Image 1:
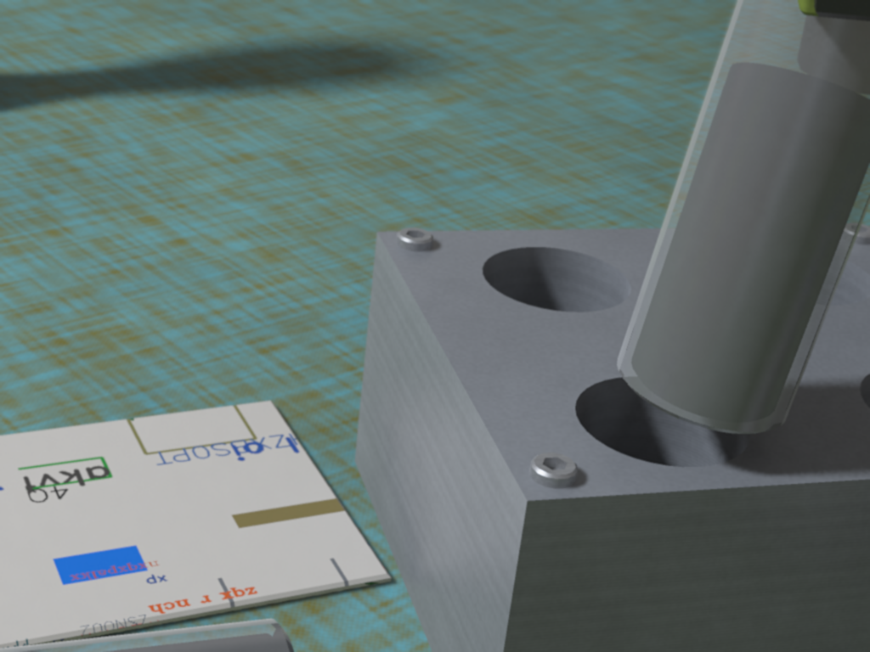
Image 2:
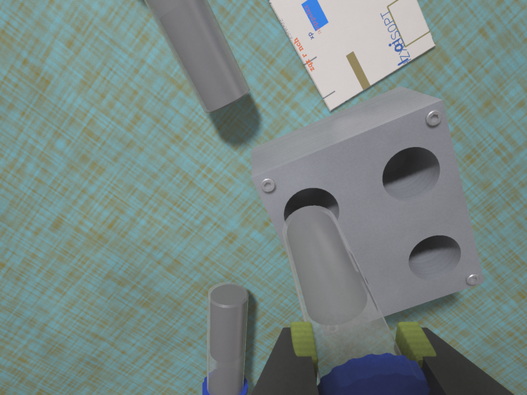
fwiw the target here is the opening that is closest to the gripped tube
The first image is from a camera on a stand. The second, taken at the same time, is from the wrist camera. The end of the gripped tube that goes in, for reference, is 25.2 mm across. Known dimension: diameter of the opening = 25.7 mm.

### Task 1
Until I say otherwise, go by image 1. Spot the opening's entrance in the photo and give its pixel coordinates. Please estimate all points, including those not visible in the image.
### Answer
x=662, y=419
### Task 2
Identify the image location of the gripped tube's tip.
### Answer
x=699, y=393
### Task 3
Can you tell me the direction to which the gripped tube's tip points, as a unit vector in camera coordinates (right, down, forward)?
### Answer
[-0.25, 0.89, 0.39]
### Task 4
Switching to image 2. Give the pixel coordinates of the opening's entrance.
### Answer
x=311, y=213
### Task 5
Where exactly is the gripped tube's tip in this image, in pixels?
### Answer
x=309, y=228
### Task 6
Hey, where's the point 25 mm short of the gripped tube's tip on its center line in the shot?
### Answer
x=322, y=264
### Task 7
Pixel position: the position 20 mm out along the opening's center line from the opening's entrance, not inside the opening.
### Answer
x=318, y=234
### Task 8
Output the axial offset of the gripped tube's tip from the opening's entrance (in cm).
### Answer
0.61
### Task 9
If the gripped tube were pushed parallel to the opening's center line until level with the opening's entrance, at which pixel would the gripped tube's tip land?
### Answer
x=307, y=221
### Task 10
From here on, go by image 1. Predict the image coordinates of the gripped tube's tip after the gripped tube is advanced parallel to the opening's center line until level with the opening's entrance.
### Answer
x=691, y=429
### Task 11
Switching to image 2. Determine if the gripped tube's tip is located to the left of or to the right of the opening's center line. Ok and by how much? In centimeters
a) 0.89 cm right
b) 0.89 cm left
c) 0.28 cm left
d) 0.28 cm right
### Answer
c
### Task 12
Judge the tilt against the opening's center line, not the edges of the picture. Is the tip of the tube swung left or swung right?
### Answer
It's swung left.
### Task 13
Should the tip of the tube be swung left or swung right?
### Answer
It should be swung right.
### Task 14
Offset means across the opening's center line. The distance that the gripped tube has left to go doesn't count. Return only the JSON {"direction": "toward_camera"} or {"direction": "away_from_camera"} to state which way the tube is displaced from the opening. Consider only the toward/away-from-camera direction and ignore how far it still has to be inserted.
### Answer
{"direction": "away_from_camera"}
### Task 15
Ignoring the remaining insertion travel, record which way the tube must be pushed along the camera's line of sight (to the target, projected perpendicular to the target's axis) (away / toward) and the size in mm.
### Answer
Toward, 3.6 mm
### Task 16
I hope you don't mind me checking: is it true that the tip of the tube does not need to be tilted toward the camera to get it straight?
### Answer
Yes
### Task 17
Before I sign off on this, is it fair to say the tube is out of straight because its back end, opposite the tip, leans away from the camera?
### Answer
Yes
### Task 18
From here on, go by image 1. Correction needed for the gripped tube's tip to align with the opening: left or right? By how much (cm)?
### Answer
0.44 cm left
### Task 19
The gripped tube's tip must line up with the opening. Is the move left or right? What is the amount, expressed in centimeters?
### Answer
0.44 cm left
